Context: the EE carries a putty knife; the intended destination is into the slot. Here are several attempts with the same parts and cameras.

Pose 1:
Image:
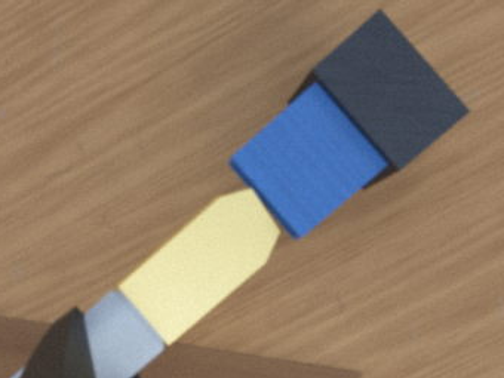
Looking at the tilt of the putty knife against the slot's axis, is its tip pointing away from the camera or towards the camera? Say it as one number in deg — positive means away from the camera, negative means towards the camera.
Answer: 0
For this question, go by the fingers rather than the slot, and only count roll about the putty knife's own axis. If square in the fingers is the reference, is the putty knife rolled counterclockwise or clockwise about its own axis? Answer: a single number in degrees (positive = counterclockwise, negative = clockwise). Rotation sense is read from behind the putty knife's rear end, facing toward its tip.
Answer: 0
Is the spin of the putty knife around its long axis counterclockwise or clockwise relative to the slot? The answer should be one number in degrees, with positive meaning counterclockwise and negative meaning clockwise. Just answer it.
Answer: -25
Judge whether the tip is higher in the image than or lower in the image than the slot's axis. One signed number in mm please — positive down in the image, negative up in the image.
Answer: 2.3
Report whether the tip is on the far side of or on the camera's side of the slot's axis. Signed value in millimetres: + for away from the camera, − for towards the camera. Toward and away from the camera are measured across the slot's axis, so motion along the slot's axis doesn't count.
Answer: -2.3

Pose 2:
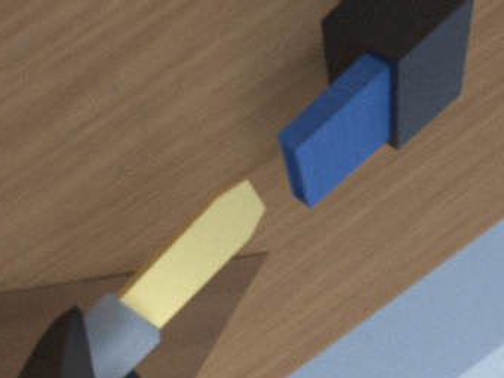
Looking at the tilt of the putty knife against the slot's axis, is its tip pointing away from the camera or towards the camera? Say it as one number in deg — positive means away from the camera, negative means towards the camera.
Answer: -5
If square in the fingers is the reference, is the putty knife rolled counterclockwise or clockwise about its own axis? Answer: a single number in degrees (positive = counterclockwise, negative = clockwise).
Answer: -31
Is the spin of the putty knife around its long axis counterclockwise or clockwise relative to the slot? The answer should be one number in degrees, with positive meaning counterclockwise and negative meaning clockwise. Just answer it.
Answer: 3
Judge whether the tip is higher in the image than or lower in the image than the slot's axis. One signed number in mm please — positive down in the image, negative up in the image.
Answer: -3.2
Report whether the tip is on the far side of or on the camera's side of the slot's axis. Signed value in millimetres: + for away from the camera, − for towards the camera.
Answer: -9.2

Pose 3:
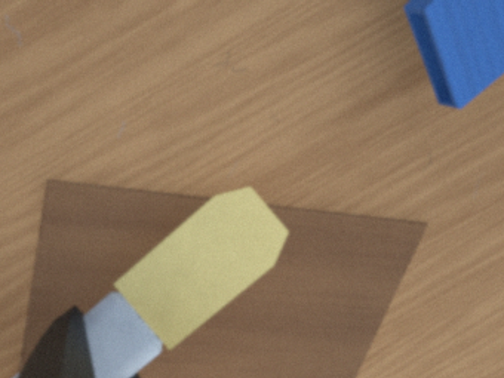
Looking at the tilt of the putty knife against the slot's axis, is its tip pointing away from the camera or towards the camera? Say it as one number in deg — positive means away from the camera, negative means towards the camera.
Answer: -4
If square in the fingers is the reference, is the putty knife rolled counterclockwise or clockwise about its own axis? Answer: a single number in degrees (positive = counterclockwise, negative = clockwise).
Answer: 24
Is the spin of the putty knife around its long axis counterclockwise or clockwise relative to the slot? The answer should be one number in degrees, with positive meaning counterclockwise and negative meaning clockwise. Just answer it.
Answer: 32
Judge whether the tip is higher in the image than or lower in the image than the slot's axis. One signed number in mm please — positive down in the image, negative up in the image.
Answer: 1.9
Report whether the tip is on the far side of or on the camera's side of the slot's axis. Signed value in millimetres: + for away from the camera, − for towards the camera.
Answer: 1.1

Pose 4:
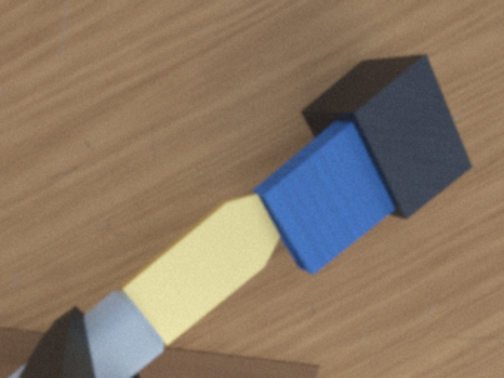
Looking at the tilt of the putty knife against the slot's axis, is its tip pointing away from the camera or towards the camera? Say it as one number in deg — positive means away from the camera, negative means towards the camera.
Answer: 0
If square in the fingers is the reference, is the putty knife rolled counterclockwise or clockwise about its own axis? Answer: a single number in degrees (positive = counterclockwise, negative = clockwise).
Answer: -7
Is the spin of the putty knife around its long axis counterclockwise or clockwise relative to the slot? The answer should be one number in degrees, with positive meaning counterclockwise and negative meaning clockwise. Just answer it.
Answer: -7
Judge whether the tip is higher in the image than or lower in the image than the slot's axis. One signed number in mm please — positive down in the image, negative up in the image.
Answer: -6.4
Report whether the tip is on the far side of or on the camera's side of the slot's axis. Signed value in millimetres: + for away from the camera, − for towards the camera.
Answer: -3.1

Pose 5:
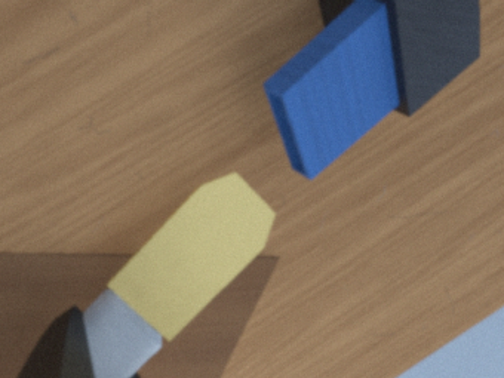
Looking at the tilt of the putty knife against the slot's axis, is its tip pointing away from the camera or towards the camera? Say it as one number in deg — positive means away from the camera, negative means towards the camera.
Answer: -8
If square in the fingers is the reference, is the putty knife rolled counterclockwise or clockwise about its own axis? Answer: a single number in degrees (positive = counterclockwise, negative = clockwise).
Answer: 9
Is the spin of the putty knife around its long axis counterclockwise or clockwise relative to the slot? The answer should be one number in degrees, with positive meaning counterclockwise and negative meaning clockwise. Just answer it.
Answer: 33
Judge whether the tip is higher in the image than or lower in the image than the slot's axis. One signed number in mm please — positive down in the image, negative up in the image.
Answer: 5.5
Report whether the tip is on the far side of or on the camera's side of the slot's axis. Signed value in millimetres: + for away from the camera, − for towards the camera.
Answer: 5.8

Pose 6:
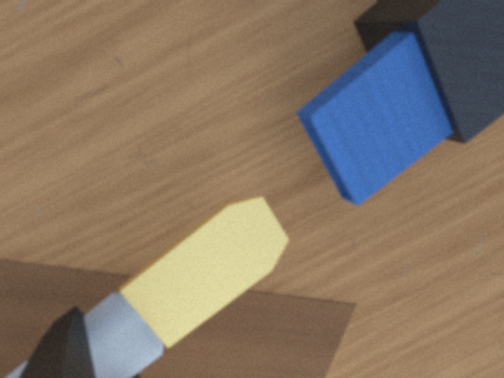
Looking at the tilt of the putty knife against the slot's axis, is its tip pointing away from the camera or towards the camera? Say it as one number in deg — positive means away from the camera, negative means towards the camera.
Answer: -1
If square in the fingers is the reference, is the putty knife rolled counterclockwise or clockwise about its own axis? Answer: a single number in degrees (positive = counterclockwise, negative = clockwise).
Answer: -4
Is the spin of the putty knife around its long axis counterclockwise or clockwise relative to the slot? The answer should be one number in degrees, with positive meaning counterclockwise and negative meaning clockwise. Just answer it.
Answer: -1
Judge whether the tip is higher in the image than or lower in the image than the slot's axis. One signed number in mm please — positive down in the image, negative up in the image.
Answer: 3.2

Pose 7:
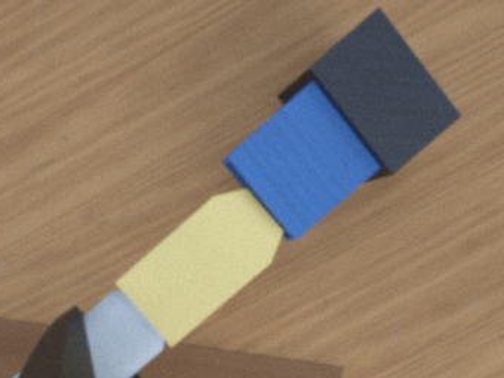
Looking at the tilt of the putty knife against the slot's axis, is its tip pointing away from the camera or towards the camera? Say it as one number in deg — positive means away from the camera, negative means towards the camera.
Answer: -1
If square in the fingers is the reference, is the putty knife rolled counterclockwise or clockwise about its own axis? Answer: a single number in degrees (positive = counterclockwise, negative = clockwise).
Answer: 24
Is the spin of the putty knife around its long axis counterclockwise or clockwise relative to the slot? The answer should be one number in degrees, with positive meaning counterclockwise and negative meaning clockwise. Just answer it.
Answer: 6
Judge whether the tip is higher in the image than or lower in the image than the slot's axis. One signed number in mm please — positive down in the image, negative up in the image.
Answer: 3.1
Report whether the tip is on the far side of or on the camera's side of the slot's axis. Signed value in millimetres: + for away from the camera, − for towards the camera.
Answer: 0.8
